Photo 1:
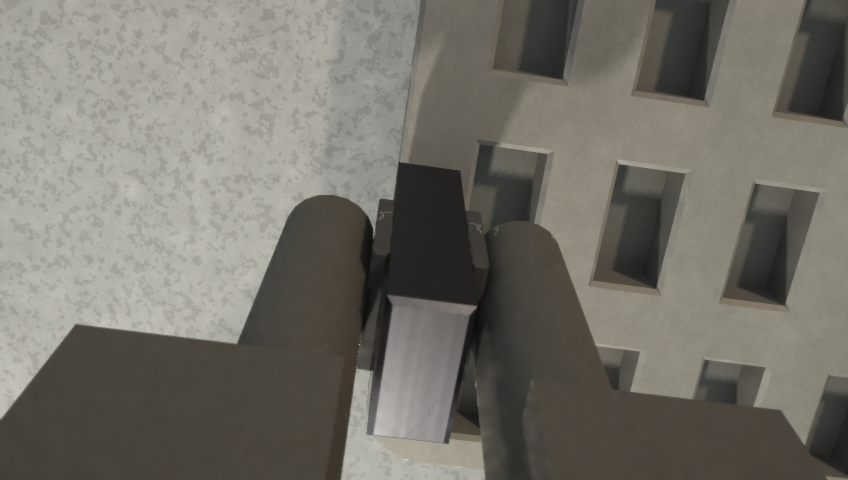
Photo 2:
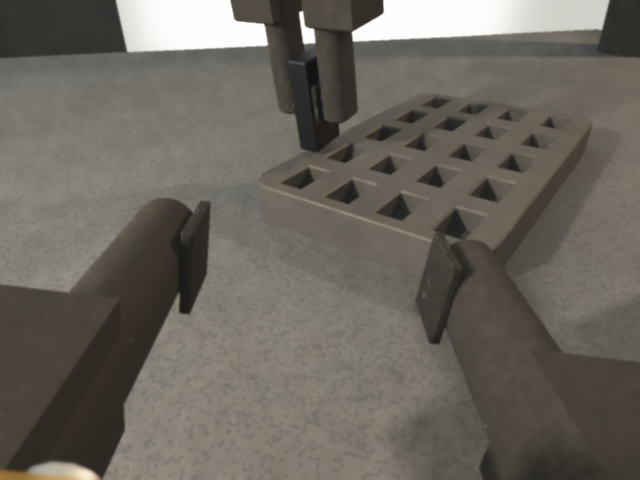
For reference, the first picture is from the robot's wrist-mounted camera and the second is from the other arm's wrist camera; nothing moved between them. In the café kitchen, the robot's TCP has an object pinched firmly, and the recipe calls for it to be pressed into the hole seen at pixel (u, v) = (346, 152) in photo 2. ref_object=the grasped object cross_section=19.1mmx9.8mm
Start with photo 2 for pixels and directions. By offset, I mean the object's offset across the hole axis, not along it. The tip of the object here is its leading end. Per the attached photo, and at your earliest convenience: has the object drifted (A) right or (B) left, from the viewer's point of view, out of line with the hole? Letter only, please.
B

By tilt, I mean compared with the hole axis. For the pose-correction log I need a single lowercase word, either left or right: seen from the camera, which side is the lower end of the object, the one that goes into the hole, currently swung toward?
right

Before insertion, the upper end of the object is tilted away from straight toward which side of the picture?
Left

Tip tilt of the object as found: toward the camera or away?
As found, the tip is tilted 7° away from the camera.

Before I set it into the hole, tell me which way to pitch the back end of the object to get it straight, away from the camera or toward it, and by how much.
Away from the camera by 7°

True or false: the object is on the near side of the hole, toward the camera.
False

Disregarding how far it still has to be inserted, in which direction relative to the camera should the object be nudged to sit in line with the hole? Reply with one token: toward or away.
toward

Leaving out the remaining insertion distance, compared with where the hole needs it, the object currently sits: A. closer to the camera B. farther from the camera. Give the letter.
B
